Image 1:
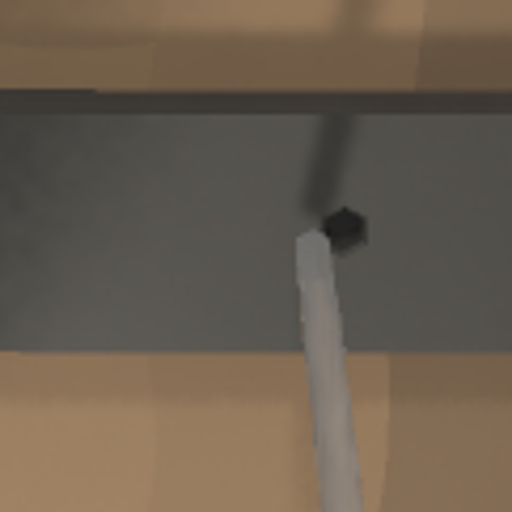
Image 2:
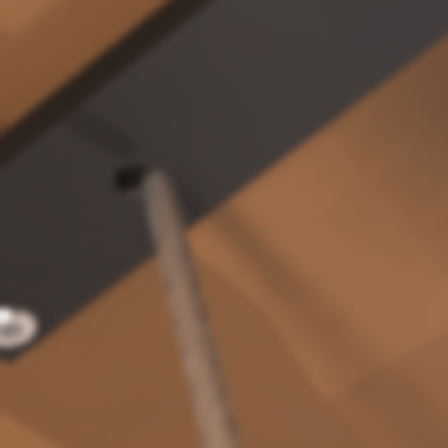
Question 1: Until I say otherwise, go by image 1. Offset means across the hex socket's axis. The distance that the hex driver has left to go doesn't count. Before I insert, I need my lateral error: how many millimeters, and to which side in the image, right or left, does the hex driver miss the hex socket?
2.9 mm, left
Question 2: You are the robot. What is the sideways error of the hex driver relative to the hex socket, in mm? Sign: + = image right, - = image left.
-2.9 mm
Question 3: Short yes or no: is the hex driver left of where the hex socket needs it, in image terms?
Yes
